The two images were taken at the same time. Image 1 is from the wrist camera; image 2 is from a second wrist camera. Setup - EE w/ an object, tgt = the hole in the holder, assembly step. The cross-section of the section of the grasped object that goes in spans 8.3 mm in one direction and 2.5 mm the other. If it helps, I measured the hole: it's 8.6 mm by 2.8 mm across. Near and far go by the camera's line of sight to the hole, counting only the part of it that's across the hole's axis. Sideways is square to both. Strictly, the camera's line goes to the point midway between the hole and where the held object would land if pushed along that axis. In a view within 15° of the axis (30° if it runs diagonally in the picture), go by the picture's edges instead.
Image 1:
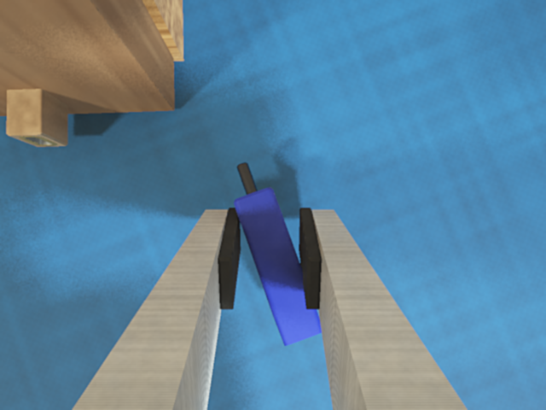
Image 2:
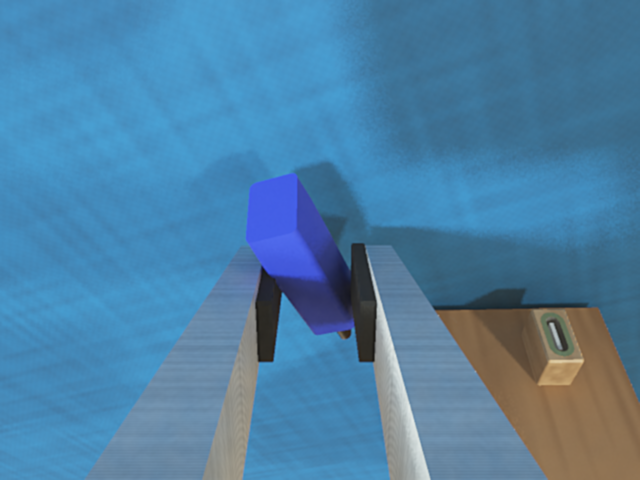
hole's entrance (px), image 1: [39, 141]
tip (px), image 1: [242, 167]
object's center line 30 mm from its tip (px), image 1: [291, 302]
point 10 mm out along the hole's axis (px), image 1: [38, 186]
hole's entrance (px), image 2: [557, 333]
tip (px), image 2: [345, 321]
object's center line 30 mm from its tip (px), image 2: [289, 233]
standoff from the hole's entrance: 7 mm
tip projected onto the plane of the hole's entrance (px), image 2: [344, 341]
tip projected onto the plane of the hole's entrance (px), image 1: [242, 133]
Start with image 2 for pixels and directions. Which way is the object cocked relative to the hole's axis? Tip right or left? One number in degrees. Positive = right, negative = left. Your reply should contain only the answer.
+15
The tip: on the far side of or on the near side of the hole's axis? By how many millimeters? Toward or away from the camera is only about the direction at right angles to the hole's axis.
near side, 17 mm
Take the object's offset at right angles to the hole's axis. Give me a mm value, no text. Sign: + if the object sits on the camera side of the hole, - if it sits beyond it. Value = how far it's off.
17
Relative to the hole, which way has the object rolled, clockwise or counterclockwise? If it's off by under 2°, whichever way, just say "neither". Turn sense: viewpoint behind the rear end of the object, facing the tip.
neither
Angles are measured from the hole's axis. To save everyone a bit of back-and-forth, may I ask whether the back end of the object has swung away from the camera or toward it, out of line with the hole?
Toward
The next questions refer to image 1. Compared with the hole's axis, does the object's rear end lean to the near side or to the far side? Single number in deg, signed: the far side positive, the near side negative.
-10
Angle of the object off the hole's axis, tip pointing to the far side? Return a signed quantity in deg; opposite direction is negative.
+10
